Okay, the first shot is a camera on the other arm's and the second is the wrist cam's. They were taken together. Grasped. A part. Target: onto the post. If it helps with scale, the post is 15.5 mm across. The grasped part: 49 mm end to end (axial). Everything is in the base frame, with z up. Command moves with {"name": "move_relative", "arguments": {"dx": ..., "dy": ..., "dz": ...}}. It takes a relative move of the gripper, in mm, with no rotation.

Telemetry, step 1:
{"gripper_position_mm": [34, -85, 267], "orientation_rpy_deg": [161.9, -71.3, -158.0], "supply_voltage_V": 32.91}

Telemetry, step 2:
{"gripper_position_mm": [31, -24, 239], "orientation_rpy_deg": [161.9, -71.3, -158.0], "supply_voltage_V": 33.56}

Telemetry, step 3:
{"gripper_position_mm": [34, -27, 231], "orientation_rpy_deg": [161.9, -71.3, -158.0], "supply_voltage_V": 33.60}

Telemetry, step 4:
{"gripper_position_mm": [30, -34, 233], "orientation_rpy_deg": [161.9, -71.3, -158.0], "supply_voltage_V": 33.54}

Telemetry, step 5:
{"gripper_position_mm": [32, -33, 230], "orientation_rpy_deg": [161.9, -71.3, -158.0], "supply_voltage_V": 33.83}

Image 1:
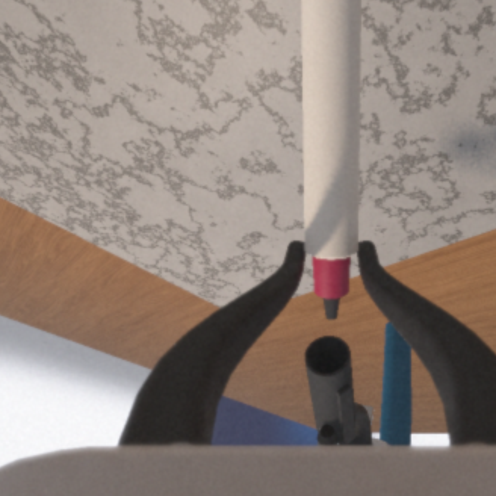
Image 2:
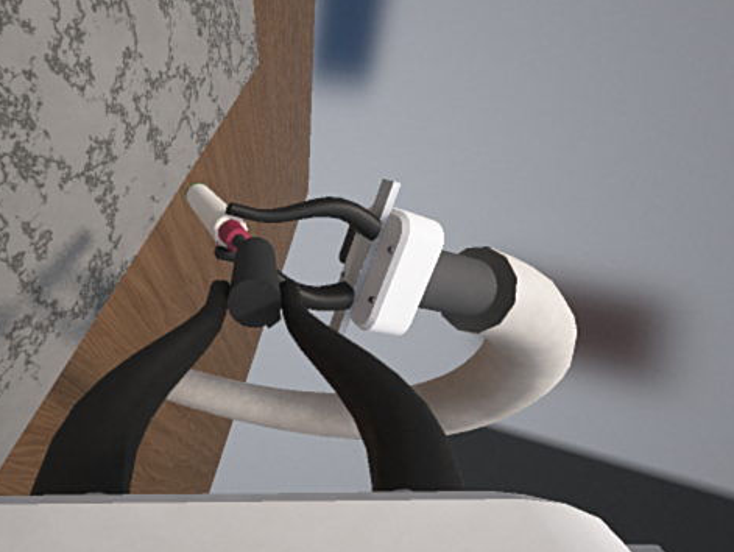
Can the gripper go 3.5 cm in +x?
{"name": "move_relative", "arguments": {"dx": 35, "dy": 0, "dz": 0}}
